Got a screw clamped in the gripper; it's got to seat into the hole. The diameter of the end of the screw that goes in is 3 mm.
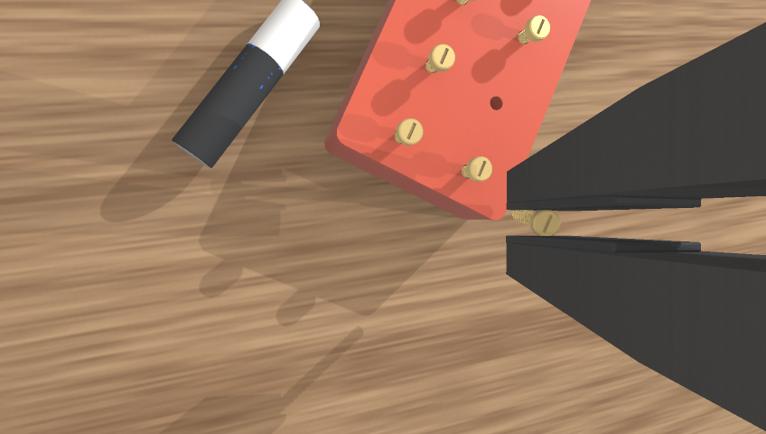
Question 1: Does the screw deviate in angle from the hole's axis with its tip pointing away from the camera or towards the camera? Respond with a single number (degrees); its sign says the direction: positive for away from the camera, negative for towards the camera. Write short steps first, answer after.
Tip at [517, 214]
10 mm back along its center line: [532, 219]
If it were straight, that would be at [542, 214]
The difference has a component of 9.7 px towards the camera
At about 3.94 px/mm, that's 9.7 / 3.94 = 2.5 mm
Its rear end leans asin(2.5 / 10) = 14° that way, so its tip points away from the camera
Answer: 14
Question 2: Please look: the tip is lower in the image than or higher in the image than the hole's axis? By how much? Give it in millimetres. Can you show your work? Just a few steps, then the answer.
Tip at [517, 214], hole at [496, 103]
Gap along the axis ≈ 3.3 mm
Pushed straight in, it lands at [510, 214]
Its miss has a component of 111.6 px down in the image
Scale that way ≈ 4.04 px/mm
Offset = 111.6 / 4.04 = 27.6 mm
Answer: Lower, 27.6 mm
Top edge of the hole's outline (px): [494, 96]
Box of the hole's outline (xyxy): [490, 96, 502, 110]
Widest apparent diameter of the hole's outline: 14 px
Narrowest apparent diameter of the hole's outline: 12 px
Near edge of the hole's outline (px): [490, 104]
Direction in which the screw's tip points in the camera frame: [-0.05, -0.11, 0.99]
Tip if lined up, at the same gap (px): [503, 99]
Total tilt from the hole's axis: 15°
